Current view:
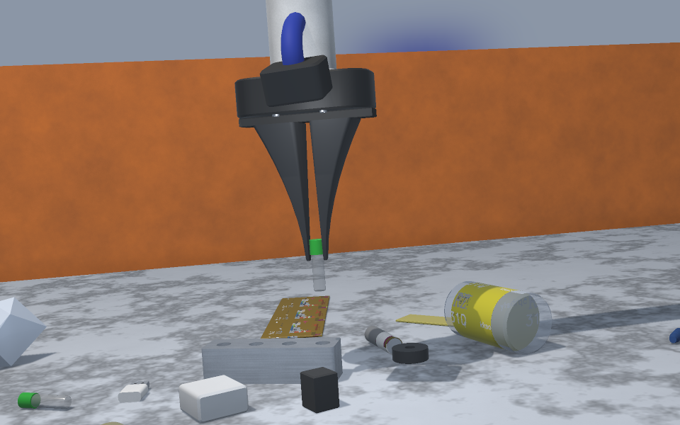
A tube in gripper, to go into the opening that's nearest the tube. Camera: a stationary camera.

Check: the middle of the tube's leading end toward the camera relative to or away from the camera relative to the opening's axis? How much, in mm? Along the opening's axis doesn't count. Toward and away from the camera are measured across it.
Hard to tell from this view: somewhere between 8 mm toward and 5 mm away. A closer look or another angle would help.
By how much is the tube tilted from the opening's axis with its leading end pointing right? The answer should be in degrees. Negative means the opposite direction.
0.3
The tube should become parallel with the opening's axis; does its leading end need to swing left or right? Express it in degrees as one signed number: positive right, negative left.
-0.3
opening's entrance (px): (322, 342)
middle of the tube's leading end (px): (319, 290)
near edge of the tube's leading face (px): (319, 291)
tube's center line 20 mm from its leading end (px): (317, 263)
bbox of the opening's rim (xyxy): [315, 341, 330, 344]
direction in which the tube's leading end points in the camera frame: [0.07, 1.00, 0.06]
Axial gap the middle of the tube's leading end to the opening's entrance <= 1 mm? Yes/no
no
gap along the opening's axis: 38 mm
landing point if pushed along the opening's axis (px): (323, 342)
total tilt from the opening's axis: 0.3°
